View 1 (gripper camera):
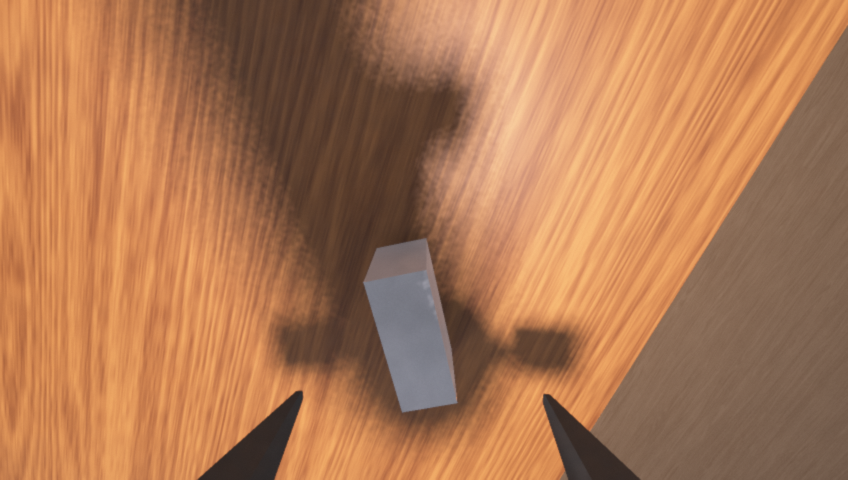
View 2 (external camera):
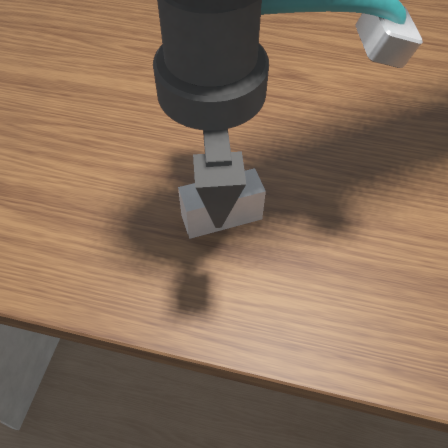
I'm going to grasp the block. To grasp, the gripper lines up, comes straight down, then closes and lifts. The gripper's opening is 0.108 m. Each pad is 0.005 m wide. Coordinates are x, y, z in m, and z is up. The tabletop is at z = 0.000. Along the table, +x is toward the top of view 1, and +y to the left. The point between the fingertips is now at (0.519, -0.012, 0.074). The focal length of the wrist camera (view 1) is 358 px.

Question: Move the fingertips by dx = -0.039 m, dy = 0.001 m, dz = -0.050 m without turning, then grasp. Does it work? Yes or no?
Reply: No

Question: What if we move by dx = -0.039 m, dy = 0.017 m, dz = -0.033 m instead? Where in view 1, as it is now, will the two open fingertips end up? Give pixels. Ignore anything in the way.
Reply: (299, 407) and (488, 409)

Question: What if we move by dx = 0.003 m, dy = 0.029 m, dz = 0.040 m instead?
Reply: (179, 470) and (493, 474)
